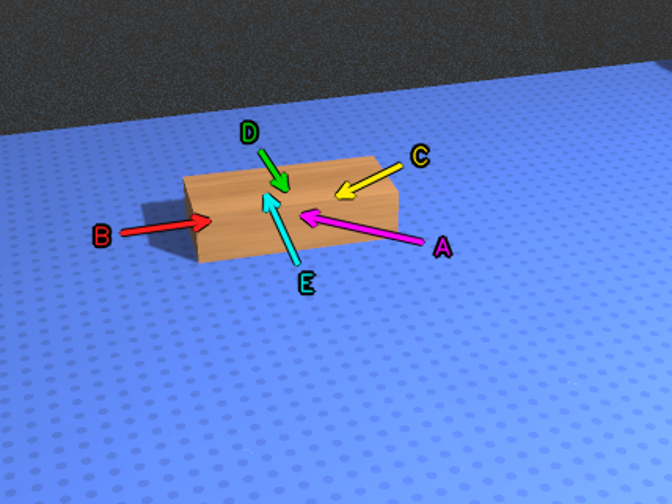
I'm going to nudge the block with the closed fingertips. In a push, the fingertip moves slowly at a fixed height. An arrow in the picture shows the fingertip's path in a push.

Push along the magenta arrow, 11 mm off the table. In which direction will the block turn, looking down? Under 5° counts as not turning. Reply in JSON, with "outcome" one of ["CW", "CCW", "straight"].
{"outcome": "CCW"}
